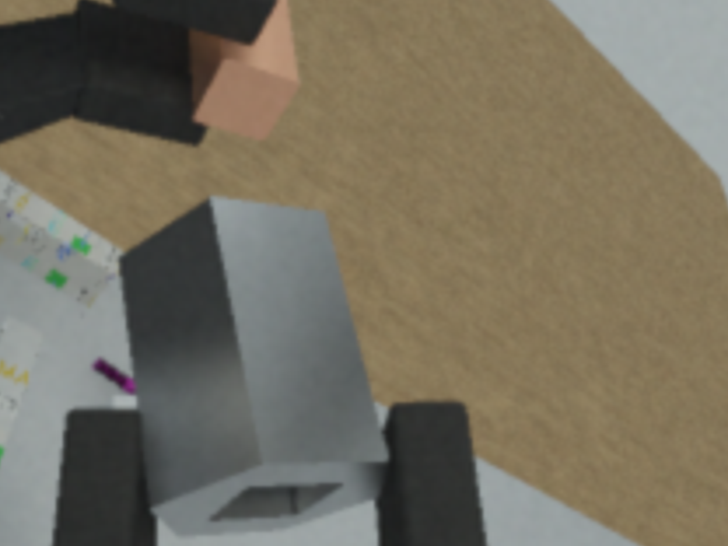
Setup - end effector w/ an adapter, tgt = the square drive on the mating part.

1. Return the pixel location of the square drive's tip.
(245, 102)

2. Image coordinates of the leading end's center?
(228, 265)

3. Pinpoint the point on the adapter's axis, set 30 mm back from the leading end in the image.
(268, 470)

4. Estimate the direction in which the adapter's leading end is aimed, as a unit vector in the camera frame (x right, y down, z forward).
[-0.17, -0.91, 0.37]

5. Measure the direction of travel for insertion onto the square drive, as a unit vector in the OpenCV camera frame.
[-0.07, -0.91, 0.41]

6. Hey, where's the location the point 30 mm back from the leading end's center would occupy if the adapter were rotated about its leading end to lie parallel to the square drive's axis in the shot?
(244, 471)

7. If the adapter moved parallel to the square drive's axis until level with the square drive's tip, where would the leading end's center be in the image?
(214, 100)

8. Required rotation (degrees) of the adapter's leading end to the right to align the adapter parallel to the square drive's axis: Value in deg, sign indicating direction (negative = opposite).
5.5

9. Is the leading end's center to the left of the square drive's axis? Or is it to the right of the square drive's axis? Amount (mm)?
Left, 4.7 mm

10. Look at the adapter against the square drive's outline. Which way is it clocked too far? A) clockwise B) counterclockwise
B

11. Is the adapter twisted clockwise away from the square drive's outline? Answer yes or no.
No

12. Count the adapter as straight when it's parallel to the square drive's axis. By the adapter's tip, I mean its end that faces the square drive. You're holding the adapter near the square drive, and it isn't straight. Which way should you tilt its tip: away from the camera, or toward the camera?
away

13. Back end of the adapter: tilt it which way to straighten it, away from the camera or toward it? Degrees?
Toward the camera, 2.3°
